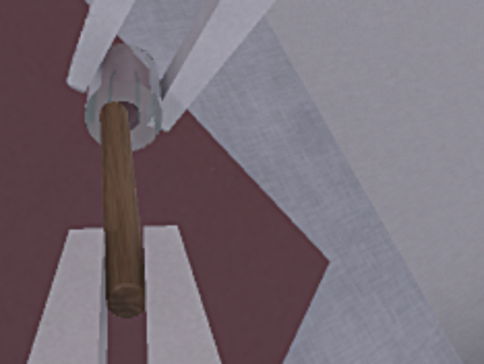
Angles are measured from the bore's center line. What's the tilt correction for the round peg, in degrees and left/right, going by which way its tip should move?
3° right
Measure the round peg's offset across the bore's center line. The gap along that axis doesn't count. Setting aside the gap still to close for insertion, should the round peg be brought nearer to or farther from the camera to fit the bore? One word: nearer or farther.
farther
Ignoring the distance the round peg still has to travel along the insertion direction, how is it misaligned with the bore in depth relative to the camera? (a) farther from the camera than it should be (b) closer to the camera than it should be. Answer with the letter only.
b
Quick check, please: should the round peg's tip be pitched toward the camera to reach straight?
No
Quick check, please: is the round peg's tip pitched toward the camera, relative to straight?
Yes
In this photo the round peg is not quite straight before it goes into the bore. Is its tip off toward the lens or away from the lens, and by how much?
Toward the lens, 4°
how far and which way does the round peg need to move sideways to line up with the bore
2.1 mm right
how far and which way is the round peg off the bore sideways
2.1 mm left
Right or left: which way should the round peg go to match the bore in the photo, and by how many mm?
Right, 2.1 mm
